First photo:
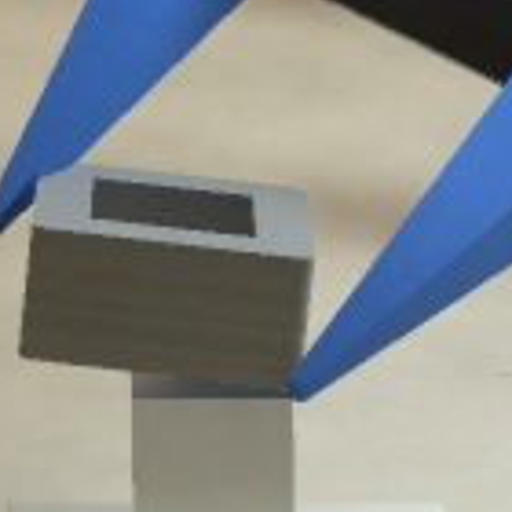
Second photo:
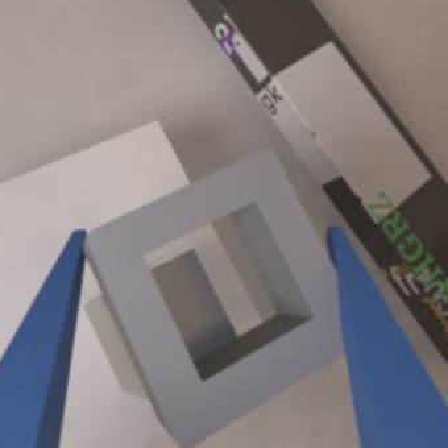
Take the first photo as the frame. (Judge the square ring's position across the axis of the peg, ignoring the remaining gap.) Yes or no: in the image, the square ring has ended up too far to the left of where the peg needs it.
Yes
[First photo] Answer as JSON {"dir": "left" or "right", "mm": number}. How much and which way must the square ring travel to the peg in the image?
{"dir": "right", "mm": 7.7}
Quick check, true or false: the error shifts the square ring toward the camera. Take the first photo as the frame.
True
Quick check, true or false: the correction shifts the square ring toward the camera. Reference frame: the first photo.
False
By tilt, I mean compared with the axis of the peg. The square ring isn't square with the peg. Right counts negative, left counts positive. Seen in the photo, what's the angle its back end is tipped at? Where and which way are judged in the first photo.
-7°
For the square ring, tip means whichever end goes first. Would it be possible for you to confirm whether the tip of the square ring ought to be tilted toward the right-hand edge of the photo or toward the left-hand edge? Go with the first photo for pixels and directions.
It ought to be tilted toward the right-hand edge.
